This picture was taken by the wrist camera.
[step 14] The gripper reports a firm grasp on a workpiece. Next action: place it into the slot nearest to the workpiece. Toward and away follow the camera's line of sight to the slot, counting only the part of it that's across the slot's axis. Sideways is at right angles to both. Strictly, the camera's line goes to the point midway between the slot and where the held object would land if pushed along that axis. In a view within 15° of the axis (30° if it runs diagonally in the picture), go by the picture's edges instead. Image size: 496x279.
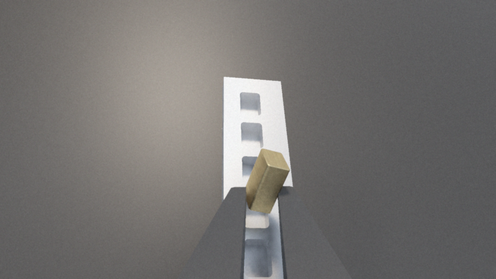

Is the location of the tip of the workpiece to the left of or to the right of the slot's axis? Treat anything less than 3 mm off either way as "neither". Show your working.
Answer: Tip at (256, 202), slot at (255, 210)
Gap along the axis ≈ 9.8 mm
Pushed straight in, it lands at (253, 210)
Its miss has a component of 2.6 px left
Scale that way ≈ 2.15 px/mm
Offset = 2.6 / 2.15 = 1.2 mm
Final answer: neither
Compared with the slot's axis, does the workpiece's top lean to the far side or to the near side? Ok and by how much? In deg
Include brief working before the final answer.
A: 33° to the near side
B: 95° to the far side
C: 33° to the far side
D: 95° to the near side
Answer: Tip at (256, 202)
20 mm back along its center line: (272, 164)
If it were straight, that would be at (264, 181)
The difference has a component of 22.5 px to the far side
At about 2.07 px/mm, that's 22.5 / 2.07 = 10.9 mm
Its top leans asin(10.9 / 20) = 33° that way, so its tip points to the near side
Final answer: C
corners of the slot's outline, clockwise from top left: (242, 194), (267, 195), (269, 228), (243, 227)
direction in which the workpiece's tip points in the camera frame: [-0.34, 0.86, 0.37]
